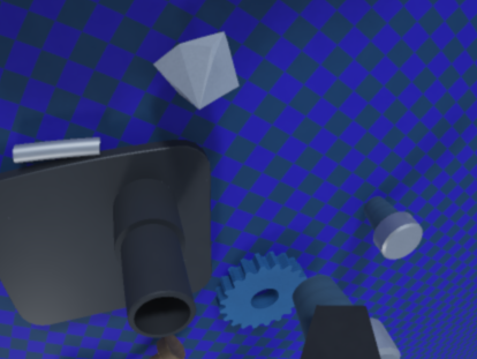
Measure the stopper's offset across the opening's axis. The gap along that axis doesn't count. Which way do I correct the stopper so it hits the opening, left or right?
left
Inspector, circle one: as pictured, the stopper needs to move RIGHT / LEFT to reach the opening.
Left
